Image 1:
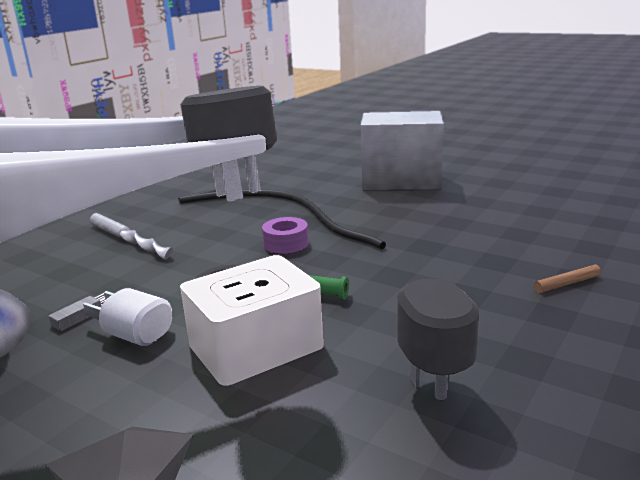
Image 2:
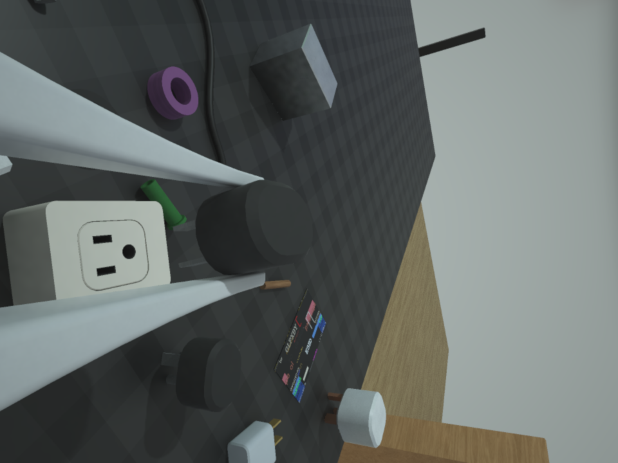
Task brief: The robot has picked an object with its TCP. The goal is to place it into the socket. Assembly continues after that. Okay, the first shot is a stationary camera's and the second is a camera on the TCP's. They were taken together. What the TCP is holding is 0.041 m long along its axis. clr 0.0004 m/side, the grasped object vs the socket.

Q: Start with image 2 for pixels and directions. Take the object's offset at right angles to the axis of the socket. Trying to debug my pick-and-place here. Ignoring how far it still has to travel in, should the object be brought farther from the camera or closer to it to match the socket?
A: Closer

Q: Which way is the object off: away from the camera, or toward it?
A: away

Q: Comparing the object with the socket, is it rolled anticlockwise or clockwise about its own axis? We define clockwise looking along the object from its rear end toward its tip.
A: clockwise

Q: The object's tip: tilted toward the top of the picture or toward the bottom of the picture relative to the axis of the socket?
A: down

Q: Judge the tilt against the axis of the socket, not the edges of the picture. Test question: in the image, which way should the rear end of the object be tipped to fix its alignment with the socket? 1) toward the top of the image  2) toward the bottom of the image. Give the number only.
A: 2
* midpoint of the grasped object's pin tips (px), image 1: x=241, y=194
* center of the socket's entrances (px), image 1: x=249, y=287
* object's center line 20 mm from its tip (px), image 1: x=233, y=145
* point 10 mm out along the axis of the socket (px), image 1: x=247, y=266
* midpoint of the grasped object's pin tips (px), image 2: x=193, y=246
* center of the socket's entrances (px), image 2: x=116, y=253
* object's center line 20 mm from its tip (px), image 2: x=235, y=234
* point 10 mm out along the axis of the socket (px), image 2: x=132, y=252
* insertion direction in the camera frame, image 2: [-0.88, 0.08, 0.46]
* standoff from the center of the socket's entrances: 42.2 mm
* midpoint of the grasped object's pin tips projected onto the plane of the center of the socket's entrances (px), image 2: x=118, y=253
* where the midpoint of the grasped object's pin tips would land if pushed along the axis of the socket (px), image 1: x=251, y=286
